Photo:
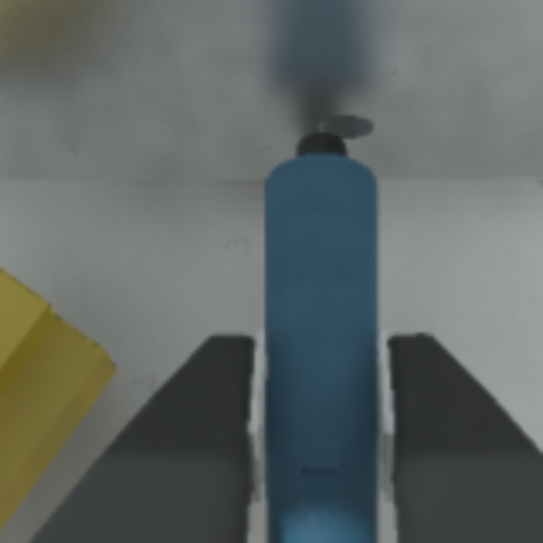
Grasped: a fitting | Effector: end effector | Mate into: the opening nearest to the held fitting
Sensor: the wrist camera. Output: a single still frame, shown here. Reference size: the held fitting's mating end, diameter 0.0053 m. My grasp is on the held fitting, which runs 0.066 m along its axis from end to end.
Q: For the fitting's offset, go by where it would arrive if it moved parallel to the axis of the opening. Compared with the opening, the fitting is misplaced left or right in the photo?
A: Left
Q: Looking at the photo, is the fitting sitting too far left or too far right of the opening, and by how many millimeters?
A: Too far left, 3 mm
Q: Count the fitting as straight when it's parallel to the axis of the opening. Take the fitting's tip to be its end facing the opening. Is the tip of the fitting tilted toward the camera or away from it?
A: away
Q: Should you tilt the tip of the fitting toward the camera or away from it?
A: toward
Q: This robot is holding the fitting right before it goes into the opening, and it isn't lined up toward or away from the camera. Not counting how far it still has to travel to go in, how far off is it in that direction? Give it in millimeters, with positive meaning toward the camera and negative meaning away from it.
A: -3 mm
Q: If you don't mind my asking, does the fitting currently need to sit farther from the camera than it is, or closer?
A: closer
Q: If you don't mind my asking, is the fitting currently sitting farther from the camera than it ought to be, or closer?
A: farther
